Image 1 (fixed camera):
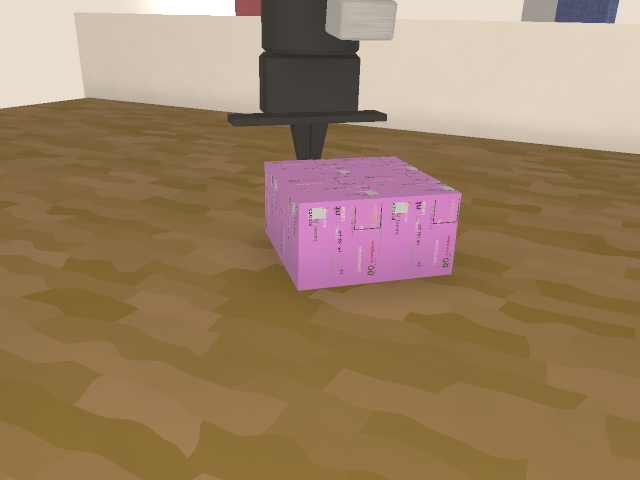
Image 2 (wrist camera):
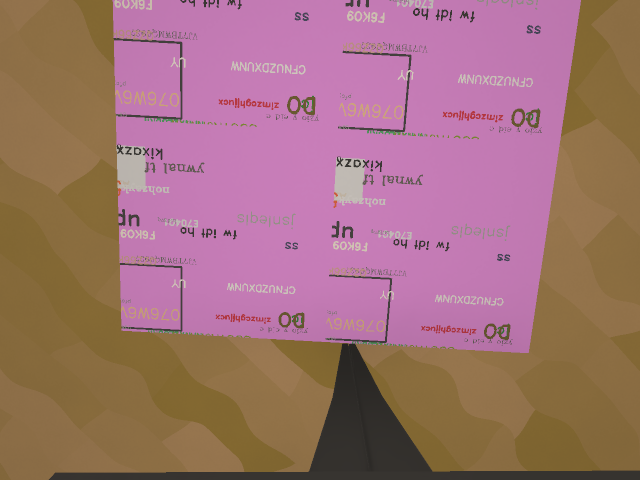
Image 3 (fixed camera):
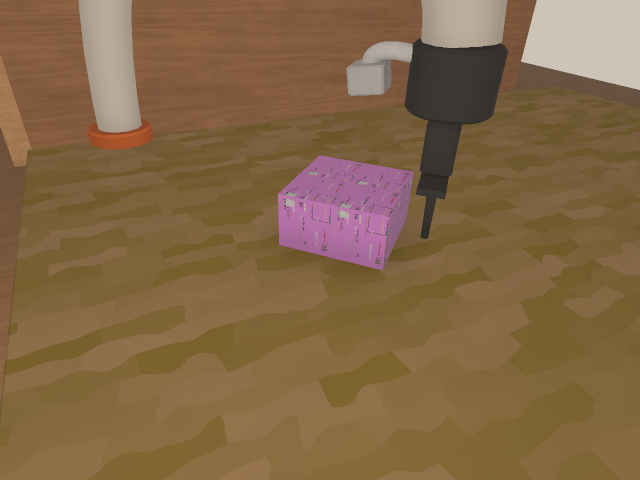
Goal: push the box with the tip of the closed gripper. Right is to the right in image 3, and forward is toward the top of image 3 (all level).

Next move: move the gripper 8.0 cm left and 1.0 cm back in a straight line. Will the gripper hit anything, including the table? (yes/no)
yes
